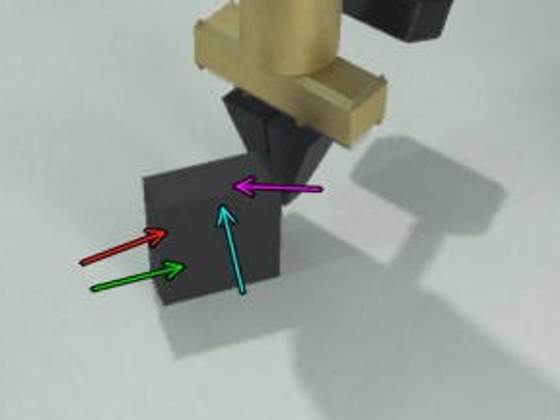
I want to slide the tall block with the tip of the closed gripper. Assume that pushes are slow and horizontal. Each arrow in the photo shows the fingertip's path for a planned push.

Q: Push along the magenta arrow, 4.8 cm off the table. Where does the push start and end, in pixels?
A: From (320, 189) to (236, 186)

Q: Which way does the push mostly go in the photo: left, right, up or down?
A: left

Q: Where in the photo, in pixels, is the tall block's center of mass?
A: (213, 229)

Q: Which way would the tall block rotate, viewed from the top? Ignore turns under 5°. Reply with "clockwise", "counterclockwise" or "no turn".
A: counterclockwise
